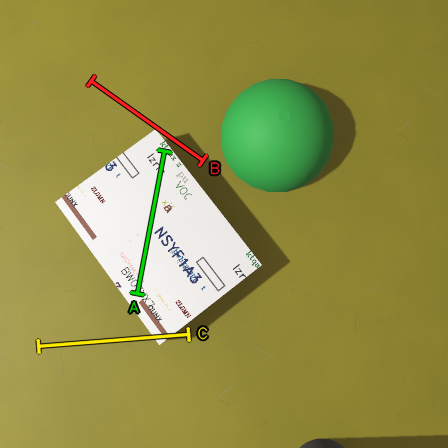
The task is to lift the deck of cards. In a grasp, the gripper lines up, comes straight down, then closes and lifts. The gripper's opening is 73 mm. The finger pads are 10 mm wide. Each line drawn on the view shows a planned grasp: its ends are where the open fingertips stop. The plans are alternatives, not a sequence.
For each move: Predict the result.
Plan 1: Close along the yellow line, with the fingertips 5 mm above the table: A finger catches its edge, and pushes it aside.
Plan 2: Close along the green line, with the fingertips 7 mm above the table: A finger hits the deck of cards on the way in.
